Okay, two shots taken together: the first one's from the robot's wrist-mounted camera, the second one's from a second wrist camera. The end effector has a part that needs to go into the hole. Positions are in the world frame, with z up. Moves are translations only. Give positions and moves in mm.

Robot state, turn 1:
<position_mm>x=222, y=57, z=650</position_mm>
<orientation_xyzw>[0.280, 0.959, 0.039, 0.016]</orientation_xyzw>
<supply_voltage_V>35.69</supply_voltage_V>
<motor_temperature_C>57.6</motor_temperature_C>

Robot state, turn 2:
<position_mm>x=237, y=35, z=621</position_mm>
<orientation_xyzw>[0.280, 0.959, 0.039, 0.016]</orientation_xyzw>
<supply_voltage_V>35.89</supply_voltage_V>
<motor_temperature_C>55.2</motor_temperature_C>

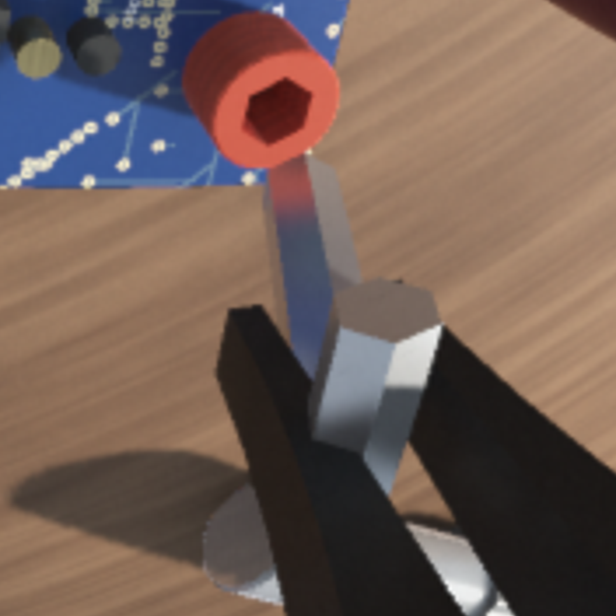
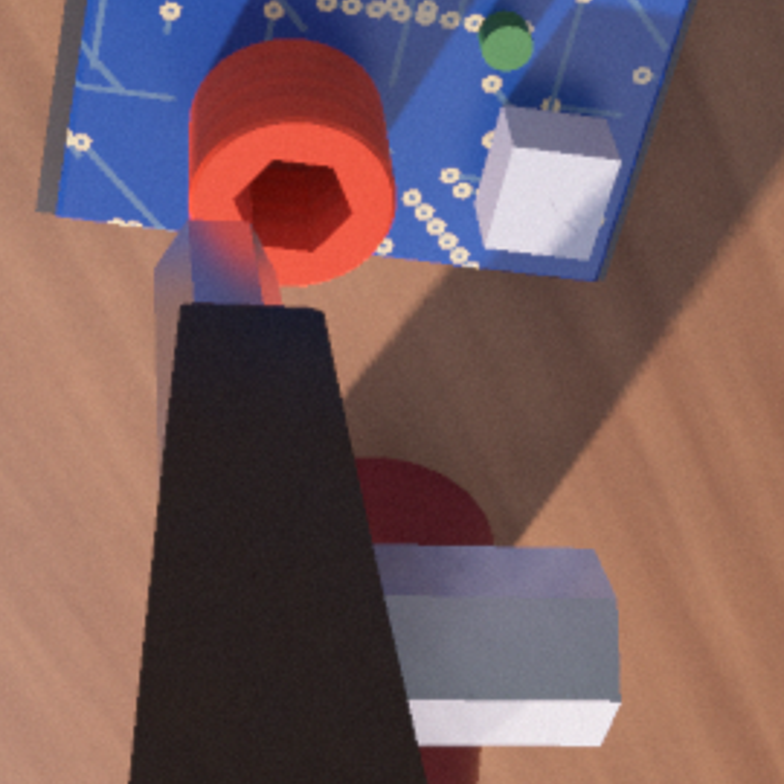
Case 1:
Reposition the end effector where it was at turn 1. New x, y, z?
x=222, y=57, z=650
